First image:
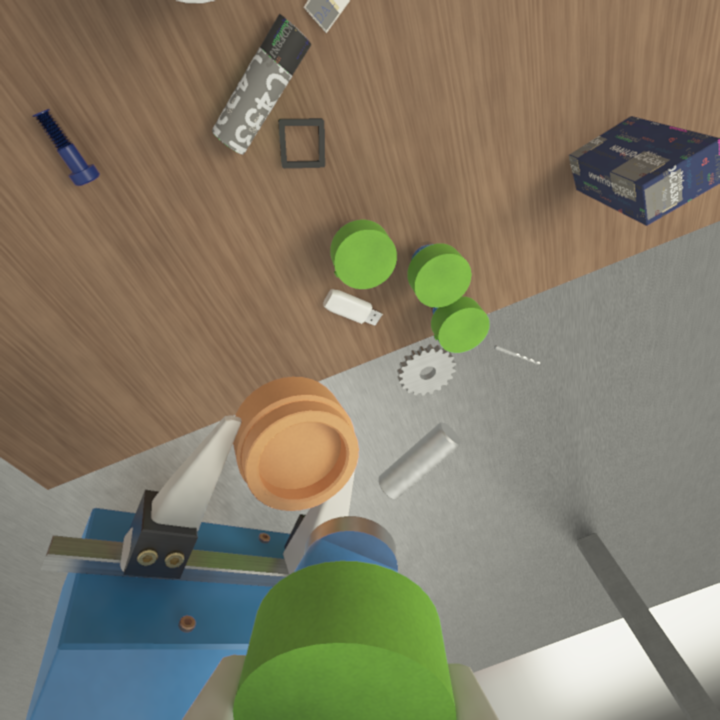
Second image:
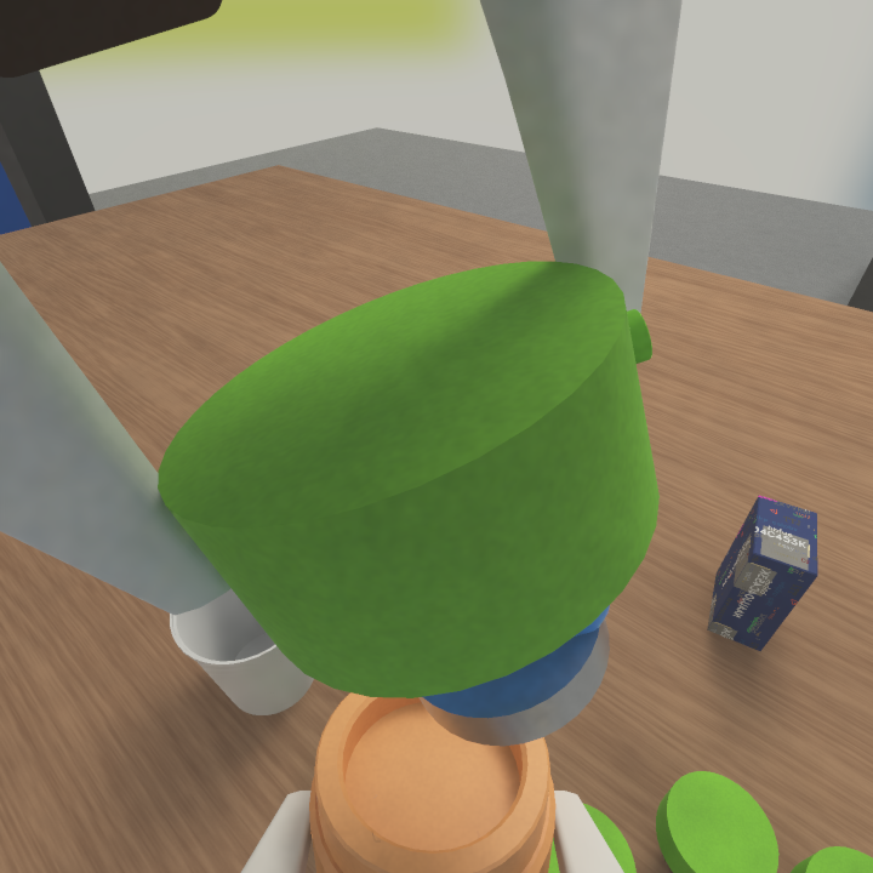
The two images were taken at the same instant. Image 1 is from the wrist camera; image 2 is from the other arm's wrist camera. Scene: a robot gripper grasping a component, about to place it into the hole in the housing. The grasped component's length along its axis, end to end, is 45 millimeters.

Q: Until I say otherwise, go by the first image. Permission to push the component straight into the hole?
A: Not yet. Tilt the component's tail end 20° to the right and 9° away from the viewer, pivoting on its tip. Shift the component 3 mm to the left and 12 mm toward the viewer. Then push it straight in.
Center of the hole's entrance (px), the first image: [304, 463]
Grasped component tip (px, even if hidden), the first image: [351, 542]
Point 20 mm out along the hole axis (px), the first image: [322, 504]
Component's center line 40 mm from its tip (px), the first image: [345, 694]
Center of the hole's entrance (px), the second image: [432, 748]
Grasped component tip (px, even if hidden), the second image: [514, 661]
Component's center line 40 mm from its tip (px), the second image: [400, 405]
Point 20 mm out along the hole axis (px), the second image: [432, 653]
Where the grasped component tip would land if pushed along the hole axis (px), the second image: [504, 791]
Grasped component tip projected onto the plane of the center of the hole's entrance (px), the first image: [324, 486]

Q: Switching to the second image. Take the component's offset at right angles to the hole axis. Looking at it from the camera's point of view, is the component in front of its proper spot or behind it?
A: front

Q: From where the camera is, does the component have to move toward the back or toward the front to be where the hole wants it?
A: back
